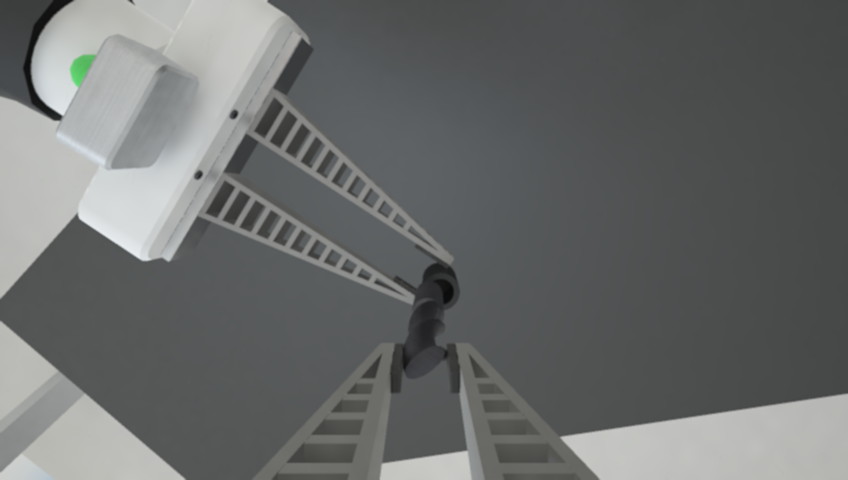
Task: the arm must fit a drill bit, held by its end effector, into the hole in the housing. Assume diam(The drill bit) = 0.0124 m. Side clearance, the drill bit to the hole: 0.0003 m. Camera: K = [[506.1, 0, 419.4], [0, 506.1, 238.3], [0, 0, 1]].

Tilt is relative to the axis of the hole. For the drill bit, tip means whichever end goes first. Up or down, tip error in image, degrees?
Down 4°
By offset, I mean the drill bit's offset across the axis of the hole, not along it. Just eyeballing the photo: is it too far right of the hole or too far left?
It's too far left.
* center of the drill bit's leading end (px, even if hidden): [428, 293]
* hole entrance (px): [440, 292]
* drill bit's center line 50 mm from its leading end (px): [427, 316]
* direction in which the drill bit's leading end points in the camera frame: [0.03, -0.06, 1.00]
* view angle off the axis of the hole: 13°
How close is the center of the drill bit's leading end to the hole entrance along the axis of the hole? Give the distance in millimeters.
Can't tell exactly when looking along the axis: probably 0 to 18 mm. A look from the side would help.
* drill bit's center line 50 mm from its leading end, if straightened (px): [429, 325]
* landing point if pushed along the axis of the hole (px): [428, 290]
